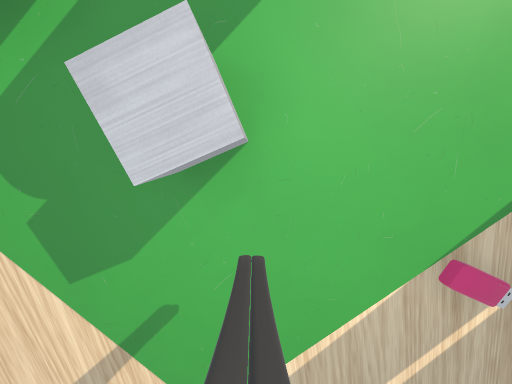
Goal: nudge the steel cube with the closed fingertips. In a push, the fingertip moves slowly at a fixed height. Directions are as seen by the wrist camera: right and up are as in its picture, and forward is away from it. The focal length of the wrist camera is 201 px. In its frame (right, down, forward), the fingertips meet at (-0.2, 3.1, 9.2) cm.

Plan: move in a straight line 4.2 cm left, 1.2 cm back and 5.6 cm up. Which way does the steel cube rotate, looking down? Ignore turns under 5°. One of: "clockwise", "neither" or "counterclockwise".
clockwise

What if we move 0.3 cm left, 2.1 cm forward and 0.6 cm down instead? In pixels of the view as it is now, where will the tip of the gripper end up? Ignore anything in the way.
(247, 258)
